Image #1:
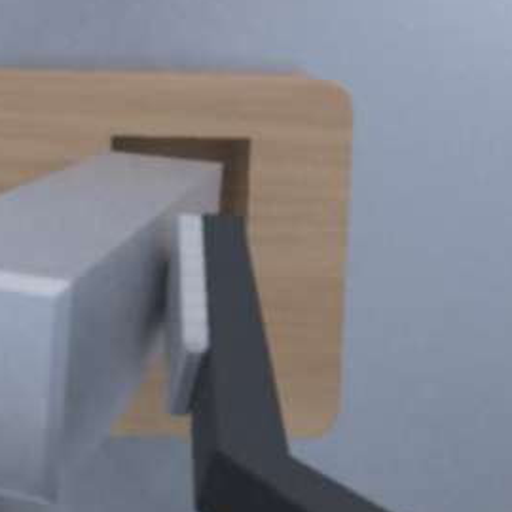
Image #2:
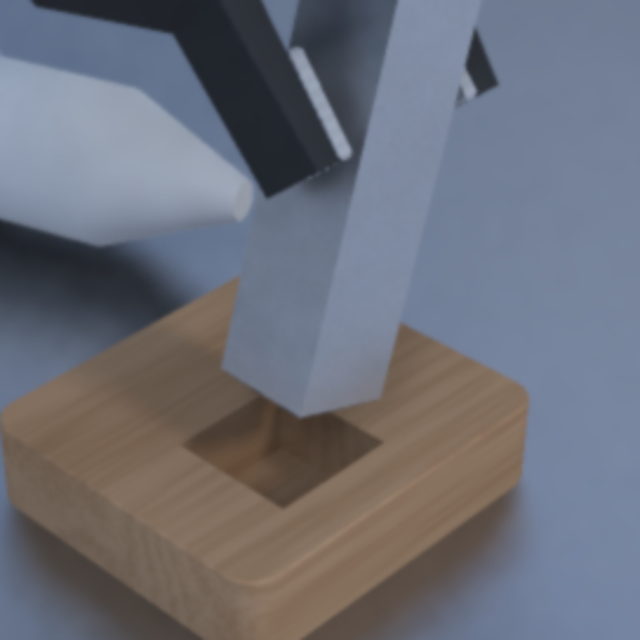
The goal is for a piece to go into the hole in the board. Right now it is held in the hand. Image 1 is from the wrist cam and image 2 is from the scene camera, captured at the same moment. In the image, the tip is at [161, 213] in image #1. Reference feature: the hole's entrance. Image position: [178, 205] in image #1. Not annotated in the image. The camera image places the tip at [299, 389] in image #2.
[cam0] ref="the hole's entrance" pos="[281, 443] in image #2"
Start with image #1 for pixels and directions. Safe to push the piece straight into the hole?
No. Tilt the piece's back end 17° right, pivoting on its tip. Turn it 3° counterclockwise, as seen from its back end. Move the piece 3.2 mm right. Then slide it straight in.
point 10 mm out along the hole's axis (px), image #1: [186, 219]
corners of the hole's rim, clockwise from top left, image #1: [110, 135], [251, 137], [245, 275], [108, 272]
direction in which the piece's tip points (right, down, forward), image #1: [0.30, -0.10, 0.95]
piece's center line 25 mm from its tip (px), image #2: [339, 217]
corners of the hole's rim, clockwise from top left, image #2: [179, 444], [280, 383], [384, 442], [283, 509]
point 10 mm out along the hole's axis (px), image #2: [281, 385]
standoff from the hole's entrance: 7.8 mm
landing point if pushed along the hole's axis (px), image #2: [299, 434]
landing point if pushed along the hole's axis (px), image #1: [156, 203]
